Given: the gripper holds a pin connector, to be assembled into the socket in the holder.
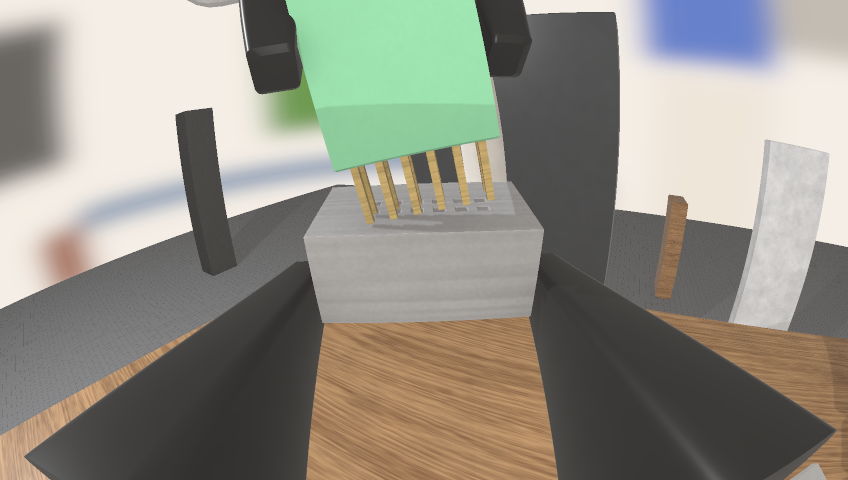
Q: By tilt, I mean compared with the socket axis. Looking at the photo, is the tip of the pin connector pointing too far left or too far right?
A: It's pointing too far right.

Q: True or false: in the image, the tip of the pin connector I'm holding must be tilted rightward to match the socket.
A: False

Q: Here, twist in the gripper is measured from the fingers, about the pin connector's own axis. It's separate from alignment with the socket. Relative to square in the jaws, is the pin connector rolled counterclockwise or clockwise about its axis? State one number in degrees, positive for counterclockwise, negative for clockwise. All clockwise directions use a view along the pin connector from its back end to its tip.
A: -13

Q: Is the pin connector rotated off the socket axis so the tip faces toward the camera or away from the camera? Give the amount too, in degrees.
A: 0 deg

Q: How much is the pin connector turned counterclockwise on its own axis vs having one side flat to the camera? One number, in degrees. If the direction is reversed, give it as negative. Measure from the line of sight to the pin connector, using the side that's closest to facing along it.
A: -4

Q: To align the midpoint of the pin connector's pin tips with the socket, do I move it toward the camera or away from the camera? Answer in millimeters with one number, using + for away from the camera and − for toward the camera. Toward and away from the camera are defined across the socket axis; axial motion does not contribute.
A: 5.4

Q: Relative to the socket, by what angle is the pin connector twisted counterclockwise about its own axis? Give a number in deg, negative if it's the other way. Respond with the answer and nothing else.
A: -1
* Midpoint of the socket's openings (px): (428, 205)
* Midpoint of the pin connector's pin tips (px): (430, 205)
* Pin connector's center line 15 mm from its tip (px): (406, 105)
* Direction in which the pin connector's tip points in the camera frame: [0.21, 0.86, 0.46]
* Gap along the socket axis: 2.2 mm
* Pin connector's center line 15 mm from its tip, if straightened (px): (427, 102)
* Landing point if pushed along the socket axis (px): (430, 219)
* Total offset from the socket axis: 5.4 mm
